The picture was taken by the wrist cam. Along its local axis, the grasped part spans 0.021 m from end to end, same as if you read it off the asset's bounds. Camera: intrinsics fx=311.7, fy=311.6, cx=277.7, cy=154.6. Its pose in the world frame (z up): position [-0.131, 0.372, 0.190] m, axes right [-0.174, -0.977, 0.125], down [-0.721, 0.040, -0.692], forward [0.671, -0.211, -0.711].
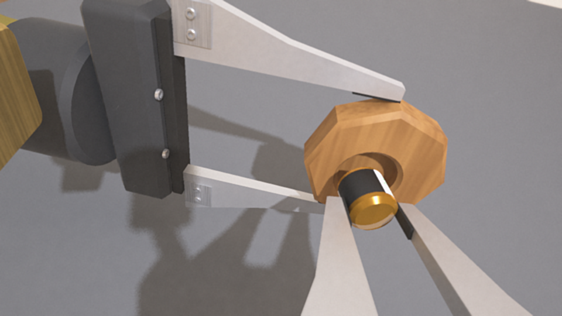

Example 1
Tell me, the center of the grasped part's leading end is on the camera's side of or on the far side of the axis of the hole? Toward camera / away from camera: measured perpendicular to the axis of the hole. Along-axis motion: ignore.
camera's side
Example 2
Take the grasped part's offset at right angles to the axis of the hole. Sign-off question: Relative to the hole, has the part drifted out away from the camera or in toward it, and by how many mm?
In toward the camera, 3.8 mm
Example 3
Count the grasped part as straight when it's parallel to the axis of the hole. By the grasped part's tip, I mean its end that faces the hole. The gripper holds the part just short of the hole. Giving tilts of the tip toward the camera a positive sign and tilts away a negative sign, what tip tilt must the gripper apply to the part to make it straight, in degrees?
-4°
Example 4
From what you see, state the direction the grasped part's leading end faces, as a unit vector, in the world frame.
[0.99, -0.06, -0.13]
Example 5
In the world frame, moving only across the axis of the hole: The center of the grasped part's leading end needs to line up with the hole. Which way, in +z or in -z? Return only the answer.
-z
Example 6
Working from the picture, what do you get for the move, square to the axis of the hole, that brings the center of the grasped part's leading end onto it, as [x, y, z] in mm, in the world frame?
[-1.6, -5.3, -1.6]
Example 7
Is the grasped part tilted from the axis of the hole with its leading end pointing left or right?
left
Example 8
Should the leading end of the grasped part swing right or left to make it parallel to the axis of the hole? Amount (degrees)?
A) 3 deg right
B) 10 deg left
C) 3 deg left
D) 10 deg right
D
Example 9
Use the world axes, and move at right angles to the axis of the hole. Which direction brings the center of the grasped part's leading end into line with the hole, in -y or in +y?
-y
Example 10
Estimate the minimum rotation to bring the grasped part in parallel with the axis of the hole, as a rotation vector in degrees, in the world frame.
[-1, 0, -11]
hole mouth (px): (367, 178)
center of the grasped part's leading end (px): (357, 180)
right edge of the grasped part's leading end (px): (375, 175)
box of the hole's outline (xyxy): [337, 155, 398, 199]
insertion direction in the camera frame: [0.07, -0.62, 0.78]
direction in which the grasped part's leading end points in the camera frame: [-0.13, -0.63, 0.77]
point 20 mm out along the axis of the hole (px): (375, 211)
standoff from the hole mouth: 4.2 mm
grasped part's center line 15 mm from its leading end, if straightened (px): (362, 205)
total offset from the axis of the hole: 5.8 mm
